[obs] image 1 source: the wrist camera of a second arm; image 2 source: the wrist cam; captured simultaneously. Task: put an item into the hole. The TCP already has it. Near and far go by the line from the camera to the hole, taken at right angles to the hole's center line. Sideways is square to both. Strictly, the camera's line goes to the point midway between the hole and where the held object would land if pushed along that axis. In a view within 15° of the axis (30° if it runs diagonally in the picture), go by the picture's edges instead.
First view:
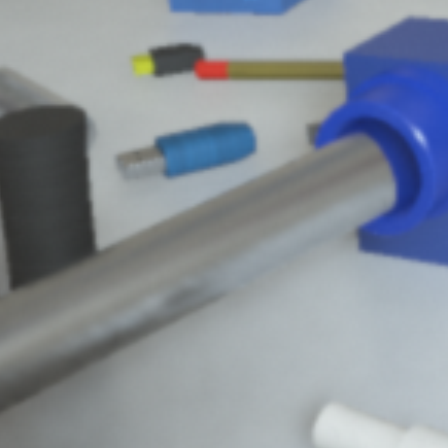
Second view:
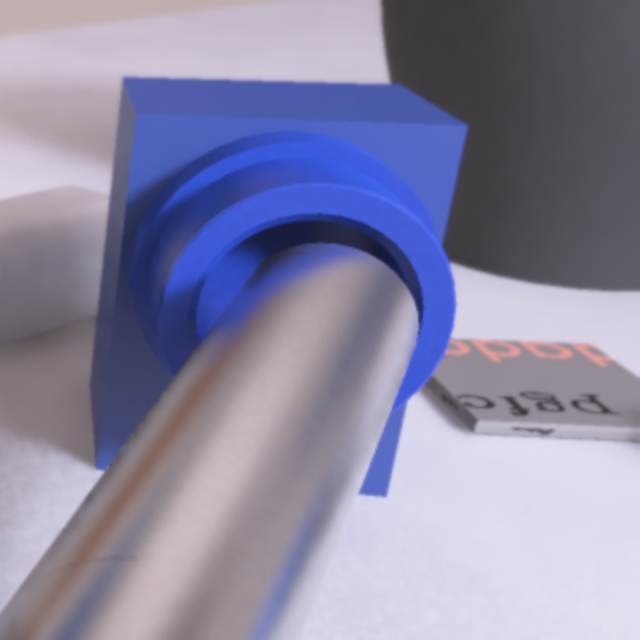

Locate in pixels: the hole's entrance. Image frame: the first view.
(372, 169)
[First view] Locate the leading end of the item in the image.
(368, 172)
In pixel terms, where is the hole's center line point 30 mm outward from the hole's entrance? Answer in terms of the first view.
(298, 221)
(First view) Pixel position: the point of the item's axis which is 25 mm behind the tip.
(278, 217)
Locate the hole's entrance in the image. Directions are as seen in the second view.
(302, 318)
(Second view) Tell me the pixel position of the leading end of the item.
(322, 323)
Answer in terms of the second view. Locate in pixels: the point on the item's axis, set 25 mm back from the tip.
(271, 415)
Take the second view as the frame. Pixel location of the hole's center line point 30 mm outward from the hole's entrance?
(361, 422)
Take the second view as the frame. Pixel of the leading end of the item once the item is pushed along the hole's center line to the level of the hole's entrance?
(316, 312)
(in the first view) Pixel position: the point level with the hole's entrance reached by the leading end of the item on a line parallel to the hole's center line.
(377, 166)
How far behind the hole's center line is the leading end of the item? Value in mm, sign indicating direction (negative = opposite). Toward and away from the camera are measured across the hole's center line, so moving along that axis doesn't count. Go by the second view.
0.0
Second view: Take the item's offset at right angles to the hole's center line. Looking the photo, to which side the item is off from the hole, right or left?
Right
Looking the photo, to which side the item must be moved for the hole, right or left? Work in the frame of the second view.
Left
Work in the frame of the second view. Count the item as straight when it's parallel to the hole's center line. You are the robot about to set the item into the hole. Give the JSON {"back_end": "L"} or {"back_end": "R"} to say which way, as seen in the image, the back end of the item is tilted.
{"back_end": "L"}
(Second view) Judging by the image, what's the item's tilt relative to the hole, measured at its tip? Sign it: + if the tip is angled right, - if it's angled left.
20°
